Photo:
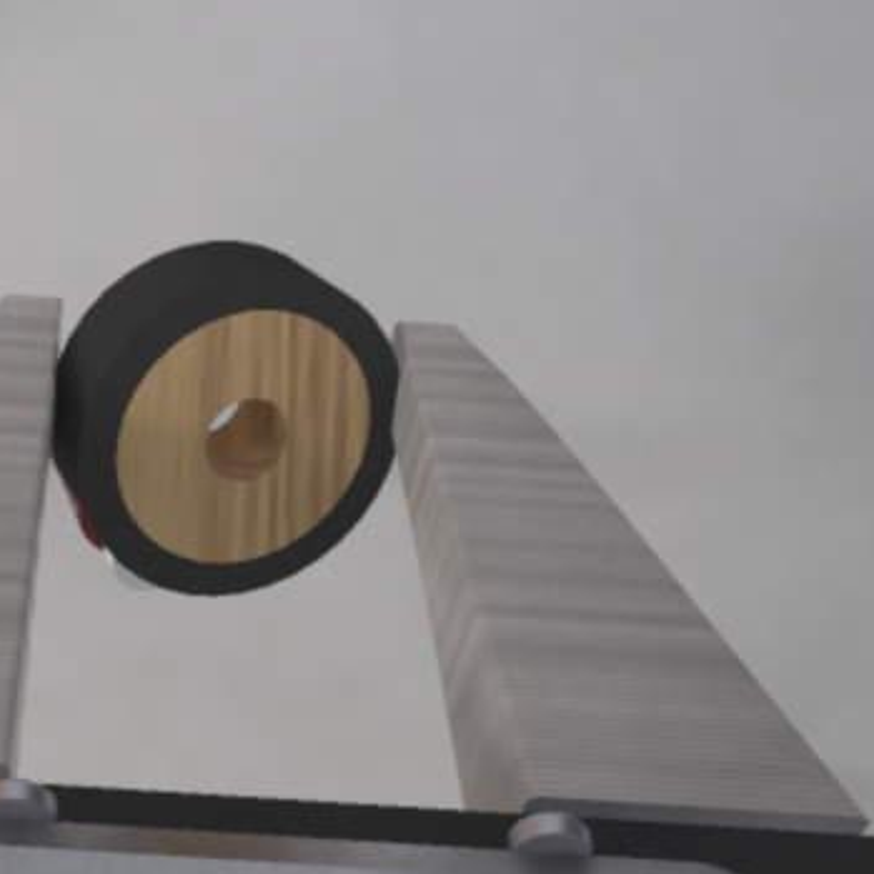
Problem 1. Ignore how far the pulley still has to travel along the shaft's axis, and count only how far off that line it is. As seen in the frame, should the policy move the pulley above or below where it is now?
Below
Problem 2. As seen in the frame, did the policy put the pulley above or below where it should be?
Above
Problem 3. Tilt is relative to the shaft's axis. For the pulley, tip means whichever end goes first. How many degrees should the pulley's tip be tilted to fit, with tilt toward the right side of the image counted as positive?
11°
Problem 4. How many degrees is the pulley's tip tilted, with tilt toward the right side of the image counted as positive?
-11°
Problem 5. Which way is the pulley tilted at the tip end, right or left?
Left
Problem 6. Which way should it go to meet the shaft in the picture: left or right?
Left
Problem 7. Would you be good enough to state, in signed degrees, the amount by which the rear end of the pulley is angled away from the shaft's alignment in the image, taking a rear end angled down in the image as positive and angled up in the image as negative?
+14°
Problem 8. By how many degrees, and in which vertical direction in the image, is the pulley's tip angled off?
14° up
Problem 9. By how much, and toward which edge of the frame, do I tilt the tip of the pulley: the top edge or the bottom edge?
14° toward the bottom edge
